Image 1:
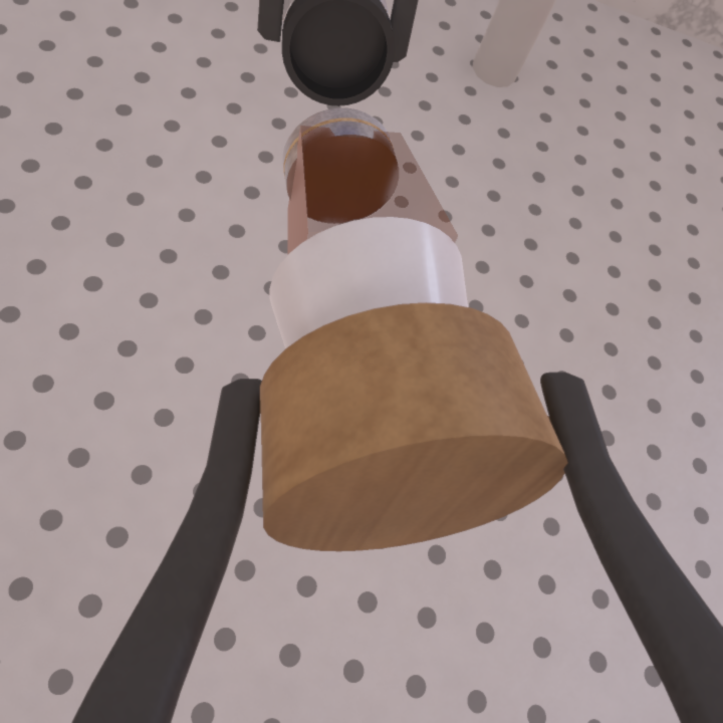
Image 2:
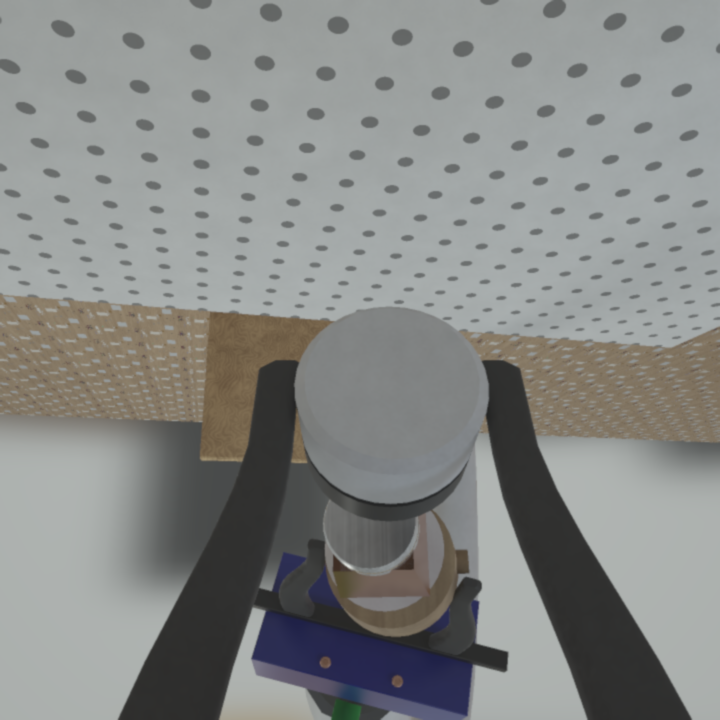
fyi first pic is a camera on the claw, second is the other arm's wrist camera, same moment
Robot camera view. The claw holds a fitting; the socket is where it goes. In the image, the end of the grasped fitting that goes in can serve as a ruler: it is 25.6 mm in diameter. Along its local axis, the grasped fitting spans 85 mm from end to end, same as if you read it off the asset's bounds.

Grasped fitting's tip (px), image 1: [336, 153]
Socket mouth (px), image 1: [338, 52]
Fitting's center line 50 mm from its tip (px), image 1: [376, 328]
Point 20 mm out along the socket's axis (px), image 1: [342, 87]
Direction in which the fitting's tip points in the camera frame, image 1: [-0.17, -0.84, 0.52]
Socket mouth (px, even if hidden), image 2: [386, 441]
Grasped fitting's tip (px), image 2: [369, 520]
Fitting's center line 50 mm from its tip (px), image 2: [386, 552]
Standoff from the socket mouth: 50.6 mm
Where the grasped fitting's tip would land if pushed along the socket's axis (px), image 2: [373, 438]
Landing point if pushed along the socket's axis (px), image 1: [329, 52]

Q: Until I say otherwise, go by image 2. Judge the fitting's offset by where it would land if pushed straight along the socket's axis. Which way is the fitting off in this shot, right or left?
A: It's off to the left.

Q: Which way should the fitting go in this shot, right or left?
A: It should go right.

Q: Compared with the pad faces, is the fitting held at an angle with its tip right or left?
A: Left

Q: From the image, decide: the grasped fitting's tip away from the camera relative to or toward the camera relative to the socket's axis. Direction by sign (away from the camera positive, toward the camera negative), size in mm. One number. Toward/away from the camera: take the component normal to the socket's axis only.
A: 0.4

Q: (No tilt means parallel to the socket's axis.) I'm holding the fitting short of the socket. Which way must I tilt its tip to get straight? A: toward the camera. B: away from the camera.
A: B

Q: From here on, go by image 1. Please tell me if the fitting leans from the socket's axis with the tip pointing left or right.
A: Left

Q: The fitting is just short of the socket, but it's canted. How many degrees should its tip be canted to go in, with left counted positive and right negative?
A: -6°
